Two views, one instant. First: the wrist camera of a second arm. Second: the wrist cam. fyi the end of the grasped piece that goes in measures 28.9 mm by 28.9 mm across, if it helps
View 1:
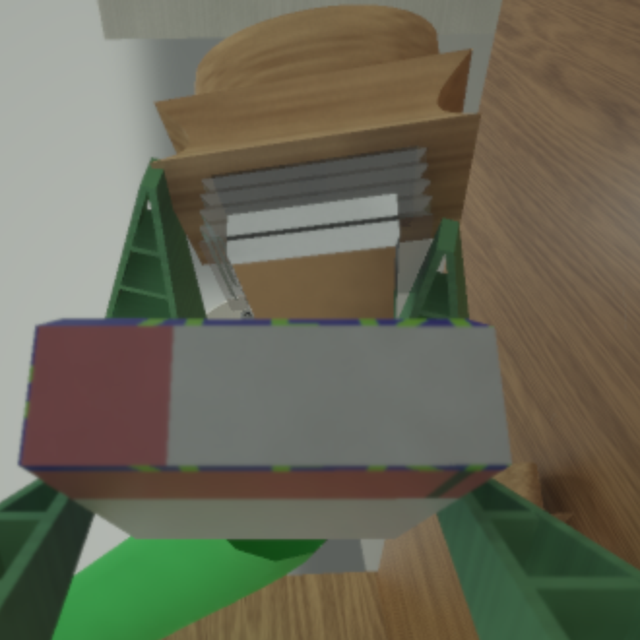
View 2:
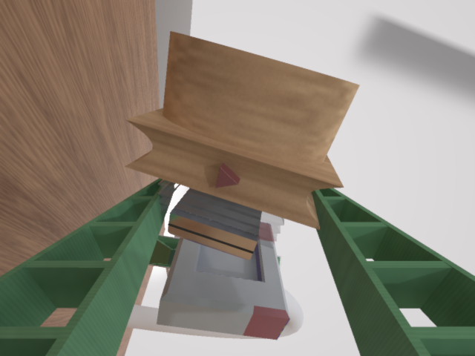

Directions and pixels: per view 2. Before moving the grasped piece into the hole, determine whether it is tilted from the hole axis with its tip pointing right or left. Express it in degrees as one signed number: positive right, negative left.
0
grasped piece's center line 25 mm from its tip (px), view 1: (316, 189)
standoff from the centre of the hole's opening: 25.0 mm
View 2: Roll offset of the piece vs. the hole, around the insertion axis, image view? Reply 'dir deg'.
cw 11
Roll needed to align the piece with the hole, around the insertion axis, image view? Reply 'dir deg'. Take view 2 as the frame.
ccw 11
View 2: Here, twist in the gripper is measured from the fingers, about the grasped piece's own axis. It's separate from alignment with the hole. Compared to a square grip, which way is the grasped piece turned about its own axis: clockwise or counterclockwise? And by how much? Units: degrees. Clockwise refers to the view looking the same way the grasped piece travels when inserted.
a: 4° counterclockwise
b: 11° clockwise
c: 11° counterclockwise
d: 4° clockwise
b
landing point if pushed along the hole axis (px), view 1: (324, 423)
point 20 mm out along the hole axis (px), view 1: (264, 287)
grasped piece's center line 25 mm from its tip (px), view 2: (234, 165)
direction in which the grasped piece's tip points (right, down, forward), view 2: [-0.25, 0.86, 0.45]
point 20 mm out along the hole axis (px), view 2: (241, 217)
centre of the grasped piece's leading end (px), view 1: (320, 298)
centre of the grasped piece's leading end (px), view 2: (218, 221)
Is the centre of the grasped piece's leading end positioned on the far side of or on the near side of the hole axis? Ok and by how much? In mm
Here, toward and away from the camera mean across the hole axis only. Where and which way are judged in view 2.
13.2 mm to the near side
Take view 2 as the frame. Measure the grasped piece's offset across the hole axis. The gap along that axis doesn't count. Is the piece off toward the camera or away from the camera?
toward the camera
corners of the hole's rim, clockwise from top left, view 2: (205, 223), (257, 232), (262, 280), (196, 269)
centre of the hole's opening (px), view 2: (231, 248)
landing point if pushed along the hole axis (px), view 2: (207, 264)
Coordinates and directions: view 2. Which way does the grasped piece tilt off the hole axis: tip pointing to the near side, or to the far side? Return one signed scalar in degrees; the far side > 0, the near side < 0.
0
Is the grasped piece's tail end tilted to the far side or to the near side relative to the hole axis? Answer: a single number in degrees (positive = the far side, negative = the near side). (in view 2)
0
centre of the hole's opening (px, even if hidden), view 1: (264, 399)
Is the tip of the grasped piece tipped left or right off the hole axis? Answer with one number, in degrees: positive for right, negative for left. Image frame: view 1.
0
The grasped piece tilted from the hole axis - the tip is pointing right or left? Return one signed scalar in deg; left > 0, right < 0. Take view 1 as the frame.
0
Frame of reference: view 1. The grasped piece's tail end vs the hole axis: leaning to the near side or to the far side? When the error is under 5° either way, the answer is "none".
none
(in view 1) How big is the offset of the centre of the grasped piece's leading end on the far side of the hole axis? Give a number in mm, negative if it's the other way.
12.2
